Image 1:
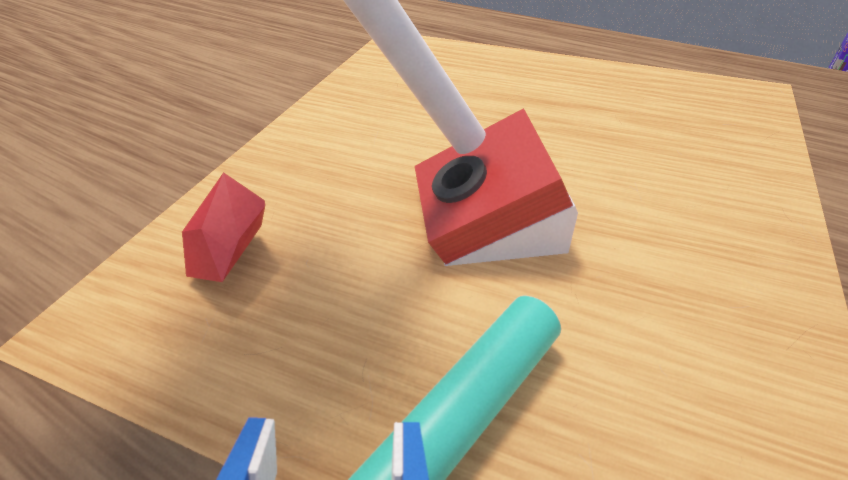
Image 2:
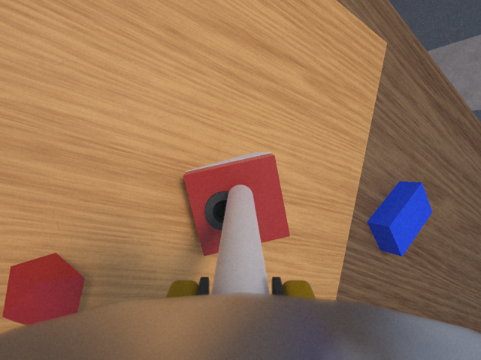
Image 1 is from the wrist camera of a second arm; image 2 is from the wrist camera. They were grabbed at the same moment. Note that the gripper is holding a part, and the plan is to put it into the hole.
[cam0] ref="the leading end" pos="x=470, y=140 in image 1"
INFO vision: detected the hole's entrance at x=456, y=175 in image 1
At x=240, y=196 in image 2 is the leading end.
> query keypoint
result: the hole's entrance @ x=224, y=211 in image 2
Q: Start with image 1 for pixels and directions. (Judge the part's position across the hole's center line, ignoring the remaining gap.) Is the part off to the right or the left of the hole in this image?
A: The right
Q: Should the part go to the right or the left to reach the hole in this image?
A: The left
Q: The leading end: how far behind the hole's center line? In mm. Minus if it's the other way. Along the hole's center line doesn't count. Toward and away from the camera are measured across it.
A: 8
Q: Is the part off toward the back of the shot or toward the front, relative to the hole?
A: Toward the back
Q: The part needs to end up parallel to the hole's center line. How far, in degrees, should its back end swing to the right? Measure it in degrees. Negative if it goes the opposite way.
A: 5
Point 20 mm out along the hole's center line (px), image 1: x=438, y=146
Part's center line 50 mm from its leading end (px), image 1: x=413, y=60
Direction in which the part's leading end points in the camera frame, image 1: [0.54, 0.56, 0.63]
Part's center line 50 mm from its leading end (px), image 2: x=240, y=222
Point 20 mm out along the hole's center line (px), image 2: x=225, y=220
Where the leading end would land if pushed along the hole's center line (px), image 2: x=239, y=194
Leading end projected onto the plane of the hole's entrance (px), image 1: x=476, y=152
